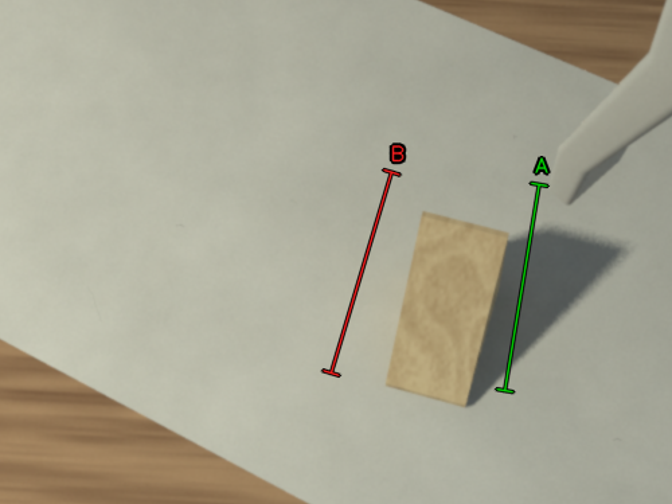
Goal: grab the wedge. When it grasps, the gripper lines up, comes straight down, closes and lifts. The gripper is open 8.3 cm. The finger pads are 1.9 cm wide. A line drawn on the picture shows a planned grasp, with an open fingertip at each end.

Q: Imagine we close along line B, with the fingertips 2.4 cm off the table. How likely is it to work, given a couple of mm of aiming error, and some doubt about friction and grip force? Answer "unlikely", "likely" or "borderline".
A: unlikely
